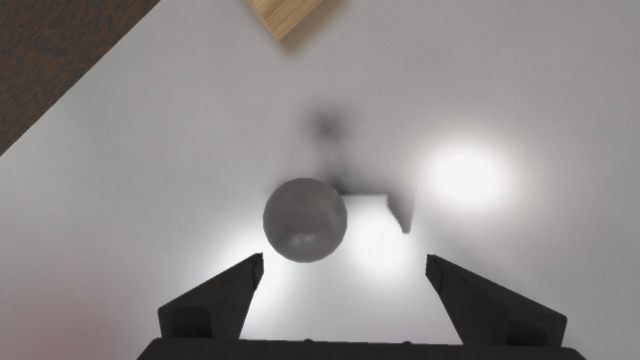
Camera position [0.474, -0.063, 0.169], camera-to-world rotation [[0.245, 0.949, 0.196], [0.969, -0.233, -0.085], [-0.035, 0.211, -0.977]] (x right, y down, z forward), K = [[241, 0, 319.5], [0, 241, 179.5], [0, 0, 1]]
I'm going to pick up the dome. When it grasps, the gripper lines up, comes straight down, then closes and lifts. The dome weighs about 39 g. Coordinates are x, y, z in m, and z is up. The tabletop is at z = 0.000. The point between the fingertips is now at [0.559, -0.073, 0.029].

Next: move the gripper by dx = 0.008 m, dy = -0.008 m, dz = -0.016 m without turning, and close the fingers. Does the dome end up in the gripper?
No
